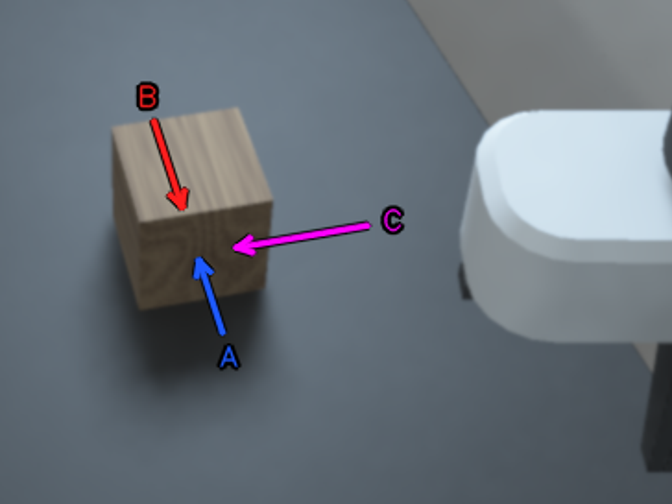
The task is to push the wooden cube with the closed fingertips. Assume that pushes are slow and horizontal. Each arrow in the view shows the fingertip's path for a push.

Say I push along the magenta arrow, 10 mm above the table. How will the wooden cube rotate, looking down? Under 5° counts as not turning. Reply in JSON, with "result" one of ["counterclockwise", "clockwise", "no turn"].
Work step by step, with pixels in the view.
The push goes from (367, 225) to (236, 247).
In the view, it goes mostly left.
The center of mass is at (189, 208). Projected to the push's height, it's at (188, 234).
The push's line passes below the center of mass.
Pushing left, below the center of mass, turns it clockwise.
Answer: {"result": "clockwise"}
